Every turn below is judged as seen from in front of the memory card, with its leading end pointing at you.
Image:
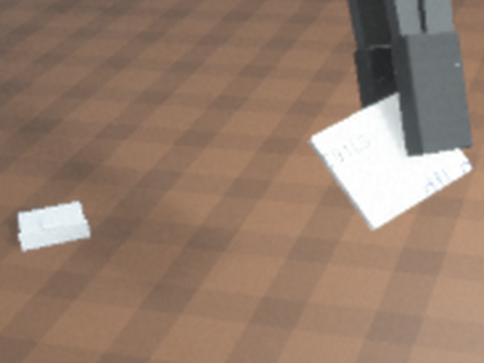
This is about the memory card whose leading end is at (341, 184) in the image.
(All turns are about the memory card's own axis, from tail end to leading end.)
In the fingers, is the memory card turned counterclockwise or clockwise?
counterclockwise

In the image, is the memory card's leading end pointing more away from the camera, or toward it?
toward

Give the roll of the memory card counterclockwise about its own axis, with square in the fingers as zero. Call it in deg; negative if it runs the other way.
24.1
